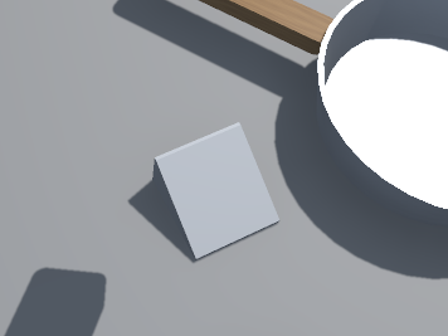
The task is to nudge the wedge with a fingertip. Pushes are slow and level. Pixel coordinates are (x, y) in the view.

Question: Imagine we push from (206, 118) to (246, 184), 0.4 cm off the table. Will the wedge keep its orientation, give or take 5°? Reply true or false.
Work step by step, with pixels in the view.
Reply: In the view, it goes mostly down.
The center of mass is at (210, 182). Projected to the push's height, it's at (209, 186).
The push's line passes right of the center of mass.
Pushing down, right of the center of mass, turns it clockwise.
Answer: false
